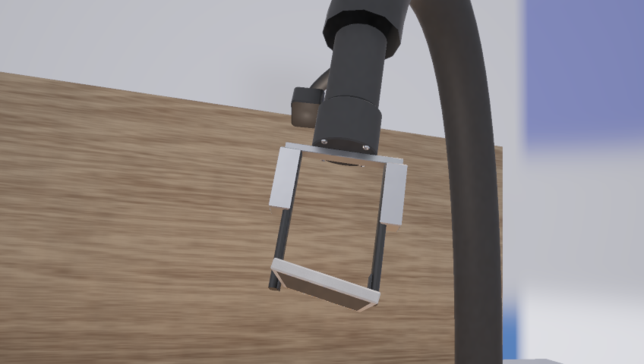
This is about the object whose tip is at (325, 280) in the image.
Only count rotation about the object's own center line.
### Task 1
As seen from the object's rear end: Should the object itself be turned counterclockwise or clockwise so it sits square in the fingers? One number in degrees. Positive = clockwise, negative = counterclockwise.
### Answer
9

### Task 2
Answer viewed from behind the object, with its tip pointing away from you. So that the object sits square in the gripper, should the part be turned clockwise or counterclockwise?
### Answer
clockwise
